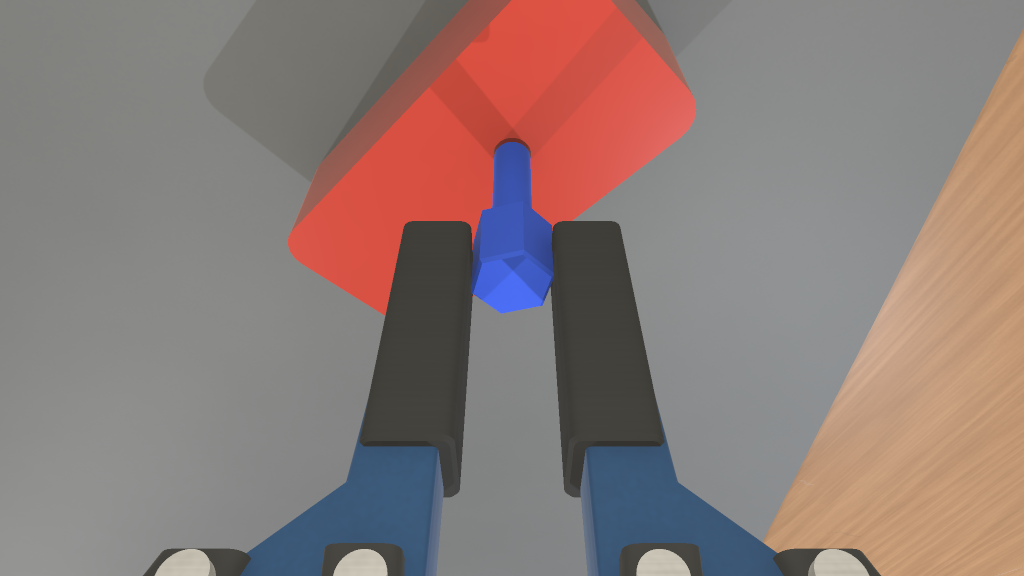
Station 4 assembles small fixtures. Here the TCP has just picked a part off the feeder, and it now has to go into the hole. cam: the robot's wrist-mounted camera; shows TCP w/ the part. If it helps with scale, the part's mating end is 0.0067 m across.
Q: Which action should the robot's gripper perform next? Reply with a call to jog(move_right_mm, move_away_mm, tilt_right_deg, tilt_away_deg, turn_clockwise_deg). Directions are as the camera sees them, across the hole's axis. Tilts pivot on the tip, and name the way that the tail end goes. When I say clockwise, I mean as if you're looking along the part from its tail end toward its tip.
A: jog(0.0, -0.1, 0, 0, 0)
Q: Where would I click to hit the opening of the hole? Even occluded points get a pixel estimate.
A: (512,154)
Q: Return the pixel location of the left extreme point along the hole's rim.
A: (493,154)
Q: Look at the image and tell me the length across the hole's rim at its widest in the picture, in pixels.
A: 38 px
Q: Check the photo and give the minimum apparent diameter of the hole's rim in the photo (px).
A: 33 px
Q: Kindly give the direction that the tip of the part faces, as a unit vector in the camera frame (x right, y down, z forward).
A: [0.00, -0.67, 0.74]
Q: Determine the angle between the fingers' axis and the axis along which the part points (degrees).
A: 0 degrees
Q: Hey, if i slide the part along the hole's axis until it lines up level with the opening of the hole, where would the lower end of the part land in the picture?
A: (512,155)
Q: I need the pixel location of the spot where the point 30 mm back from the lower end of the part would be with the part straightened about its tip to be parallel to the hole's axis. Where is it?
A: (512,261)
